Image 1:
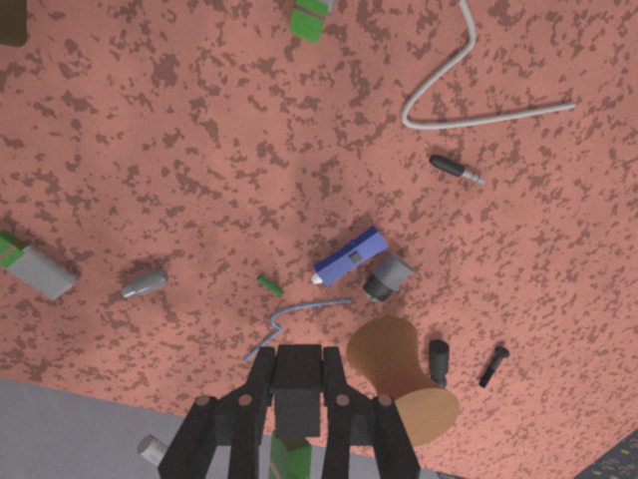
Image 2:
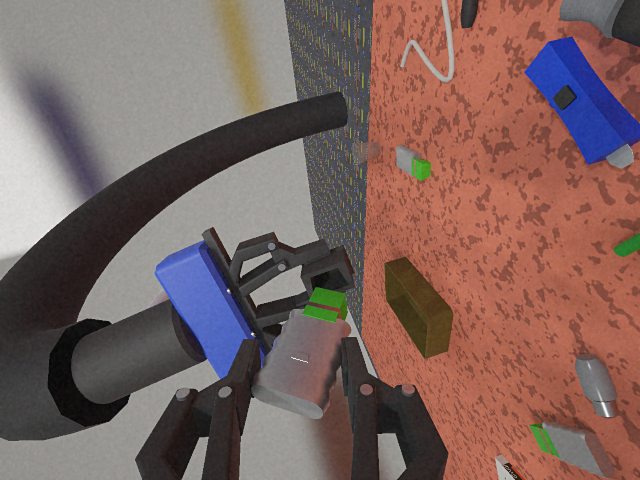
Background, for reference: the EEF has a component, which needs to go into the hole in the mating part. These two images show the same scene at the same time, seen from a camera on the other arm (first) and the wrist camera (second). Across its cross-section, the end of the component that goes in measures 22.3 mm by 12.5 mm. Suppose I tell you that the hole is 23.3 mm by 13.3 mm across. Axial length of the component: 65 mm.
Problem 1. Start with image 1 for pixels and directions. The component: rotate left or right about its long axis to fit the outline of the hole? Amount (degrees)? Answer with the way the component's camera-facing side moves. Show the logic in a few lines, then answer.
Across its tip, its midline runs from [280, 440] to [303, 435]
Matched to the hole, that would run from [279, 437] to [304, 438]
So it's rolled about 25° right
Final answer: Left, 25°
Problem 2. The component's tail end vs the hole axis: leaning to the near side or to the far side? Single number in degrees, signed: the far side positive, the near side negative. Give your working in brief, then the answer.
Tip at [292, 437]
10 mm back along its center line: [290, 461]
If it were straight, that would be at [292, 455]
The difference has a component of 6.3 px to the near side
At about 1.92 px/mm, that's 6.3 / 1.92 = 3.3 mm
Its tail end leans asin(3.3 / 10) = 19° that way, so its tip points to the far side
Final answer: -19
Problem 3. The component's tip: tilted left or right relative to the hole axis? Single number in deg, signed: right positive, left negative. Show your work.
Tip at [292, 437]
10 mm back along its center line: [290, 461]
If it were straight, that would be at [292, 455]
The difference has a component of 2.1 px left
At about 2.13 px/mm, that's 2.1 / 2.13 = 1.0 mm
Its tail end leans asin(1.0 / 10) = 6° that way, so its tip points right
Final answer: 6
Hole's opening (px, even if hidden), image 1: [299, 411]
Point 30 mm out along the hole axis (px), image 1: [300, 465]
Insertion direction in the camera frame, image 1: [0.00, -0.98, -0.21]
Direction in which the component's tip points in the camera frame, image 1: [0.07, -0.99, 0.14]
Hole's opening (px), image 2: [327, 282]
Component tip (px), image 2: [330, 298]
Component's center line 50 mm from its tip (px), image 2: [299, 370]
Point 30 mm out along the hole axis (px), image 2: [328, 307]
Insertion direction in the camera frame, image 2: [0.02, -0.31, 0.95]
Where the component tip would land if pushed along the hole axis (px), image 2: [329, 286]
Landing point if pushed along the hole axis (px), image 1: [291, 411]
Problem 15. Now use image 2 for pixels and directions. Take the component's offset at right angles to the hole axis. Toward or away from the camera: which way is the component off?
Away from the camera
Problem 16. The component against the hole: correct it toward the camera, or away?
toward the camera
